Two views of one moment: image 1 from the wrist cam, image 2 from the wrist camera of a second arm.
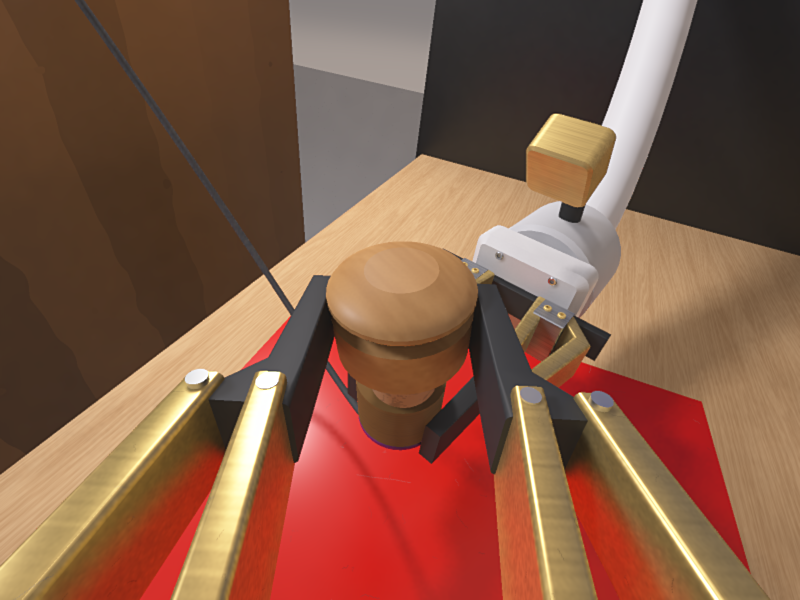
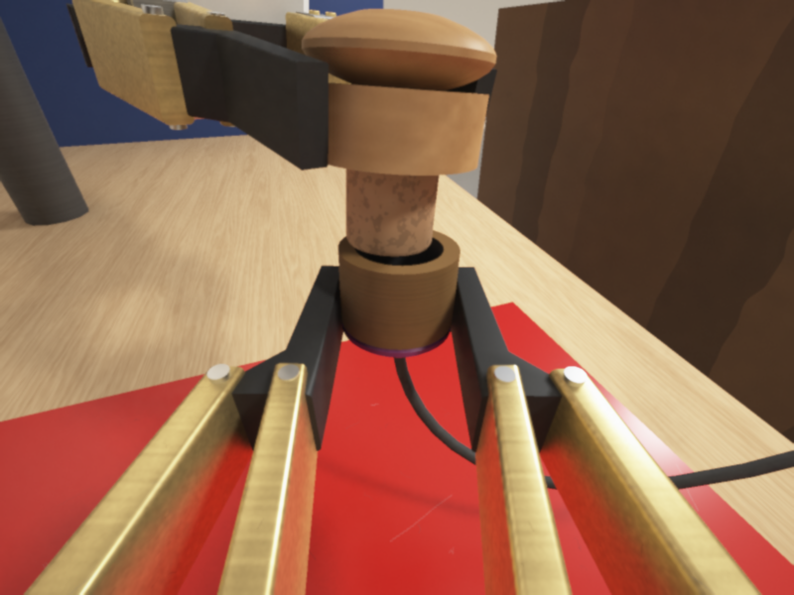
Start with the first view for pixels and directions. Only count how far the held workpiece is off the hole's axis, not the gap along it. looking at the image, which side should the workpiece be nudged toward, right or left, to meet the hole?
left
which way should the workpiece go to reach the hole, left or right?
left
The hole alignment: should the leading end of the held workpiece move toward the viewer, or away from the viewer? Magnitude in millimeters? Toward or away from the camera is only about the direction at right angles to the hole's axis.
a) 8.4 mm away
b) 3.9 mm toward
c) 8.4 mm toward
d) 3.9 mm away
d
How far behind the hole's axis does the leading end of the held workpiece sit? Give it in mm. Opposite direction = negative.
-3.9
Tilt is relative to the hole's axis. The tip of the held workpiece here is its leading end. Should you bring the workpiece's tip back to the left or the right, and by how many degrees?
The left, 2.9°
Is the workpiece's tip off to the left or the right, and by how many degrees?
The right, 2.9°
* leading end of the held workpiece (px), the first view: (403, 380)
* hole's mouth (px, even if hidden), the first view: (401, 373)
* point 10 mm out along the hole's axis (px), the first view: (402, 357)
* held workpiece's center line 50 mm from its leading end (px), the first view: (401, 281)
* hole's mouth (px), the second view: (399, 246)
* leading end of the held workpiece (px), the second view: (388, 240)
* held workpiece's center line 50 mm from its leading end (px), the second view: (400, 43)
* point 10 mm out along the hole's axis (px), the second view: (400, 213)
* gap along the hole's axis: 0.8 mm
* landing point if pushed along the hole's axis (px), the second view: (388, 242)
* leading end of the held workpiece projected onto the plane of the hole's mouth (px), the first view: (403, 381)
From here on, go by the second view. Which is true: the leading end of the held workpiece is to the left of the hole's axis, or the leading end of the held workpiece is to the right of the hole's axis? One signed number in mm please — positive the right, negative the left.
-3.2
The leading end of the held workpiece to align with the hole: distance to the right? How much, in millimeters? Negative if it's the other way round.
3.2
